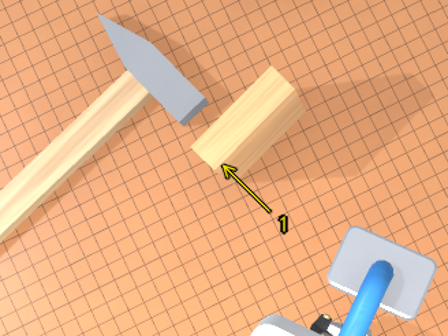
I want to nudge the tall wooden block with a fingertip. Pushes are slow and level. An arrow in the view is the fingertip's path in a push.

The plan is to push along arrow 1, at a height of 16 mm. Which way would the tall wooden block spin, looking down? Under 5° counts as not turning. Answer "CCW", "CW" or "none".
CW
